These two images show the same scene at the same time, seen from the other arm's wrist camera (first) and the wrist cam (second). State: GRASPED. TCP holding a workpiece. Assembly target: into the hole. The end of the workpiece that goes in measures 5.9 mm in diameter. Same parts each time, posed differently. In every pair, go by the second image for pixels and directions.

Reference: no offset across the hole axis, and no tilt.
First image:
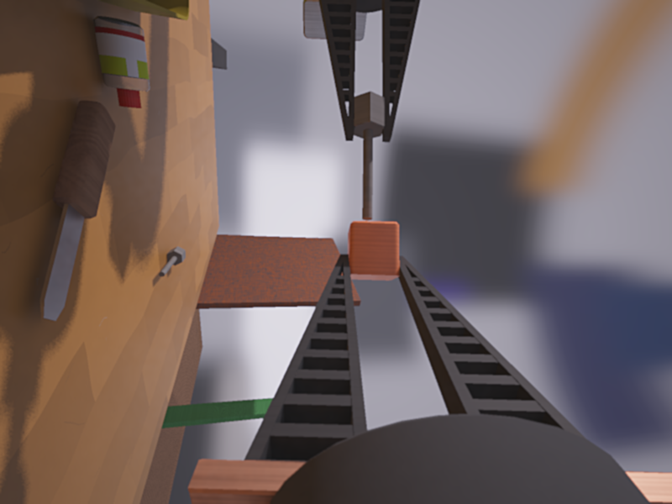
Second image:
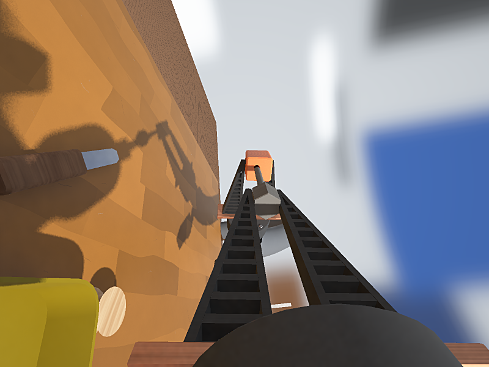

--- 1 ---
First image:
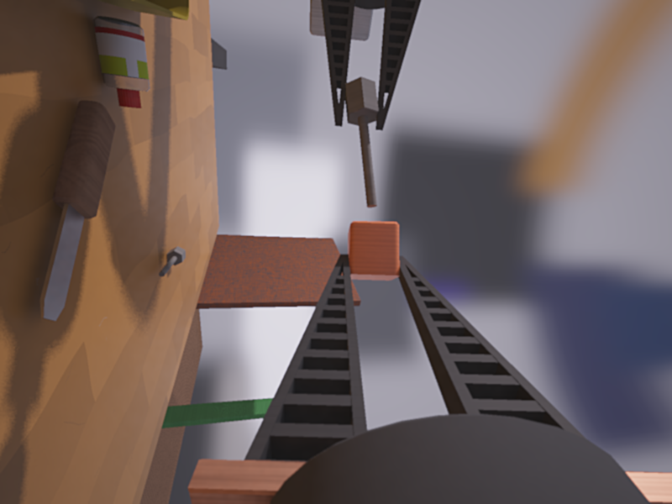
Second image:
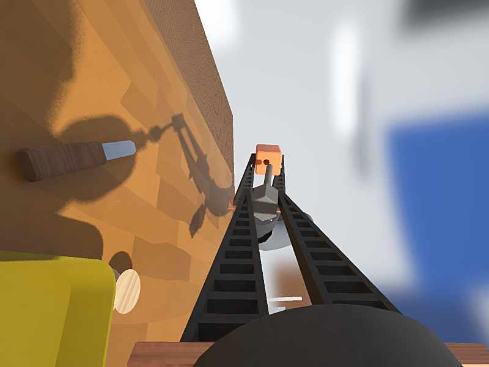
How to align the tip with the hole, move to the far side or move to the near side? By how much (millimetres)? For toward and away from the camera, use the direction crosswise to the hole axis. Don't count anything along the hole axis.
Near side, 0.5 mm
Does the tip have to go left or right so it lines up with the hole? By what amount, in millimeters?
Left, 2.5 mm
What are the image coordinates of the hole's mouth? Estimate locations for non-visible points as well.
(266, 162)
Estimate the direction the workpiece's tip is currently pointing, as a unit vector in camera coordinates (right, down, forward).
[0.17, -0.45, 0.87]
